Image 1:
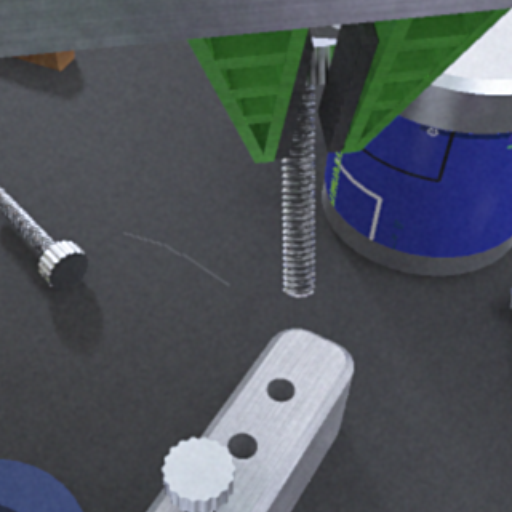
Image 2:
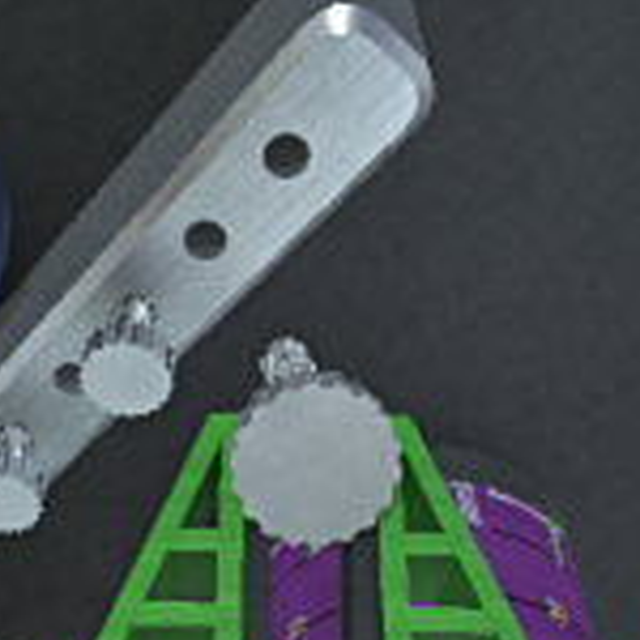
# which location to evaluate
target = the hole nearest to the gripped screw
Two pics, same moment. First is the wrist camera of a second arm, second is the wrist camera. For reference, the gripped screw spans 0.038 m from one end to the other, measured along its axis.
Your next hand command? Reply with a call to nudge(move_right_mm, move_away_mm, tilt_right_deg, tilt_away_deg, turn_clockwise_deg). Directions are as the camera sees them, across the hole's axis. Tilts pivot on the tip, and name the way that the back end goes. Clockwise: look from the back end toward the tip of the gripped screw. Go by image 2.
nudge(0.7, -4.5, -3, 26, 0)
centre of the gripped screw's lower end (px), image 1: (299, 291)
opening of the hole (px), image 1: (280, 390)
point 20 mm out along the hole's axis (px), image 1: (288, 327)
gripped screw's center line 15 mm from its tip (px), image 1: (298, 200)
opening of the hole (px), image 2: (286, 156)
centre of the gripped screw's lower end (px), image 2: (286, 362)
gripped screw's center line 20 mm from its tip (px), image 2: (299, 408)
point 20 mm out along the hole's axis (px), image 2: (289, 245)
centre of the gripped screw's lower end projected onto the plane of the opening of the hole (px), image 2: (281, 191)
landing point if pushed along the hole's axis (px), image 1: (284, 409)
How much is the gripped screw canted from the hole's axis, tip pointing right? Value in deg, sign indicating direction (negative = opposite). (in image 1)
7
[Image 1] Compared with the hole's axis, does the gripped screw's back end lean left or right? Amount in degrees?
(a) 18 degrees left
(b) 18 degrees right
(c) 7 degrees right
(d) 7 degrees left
d
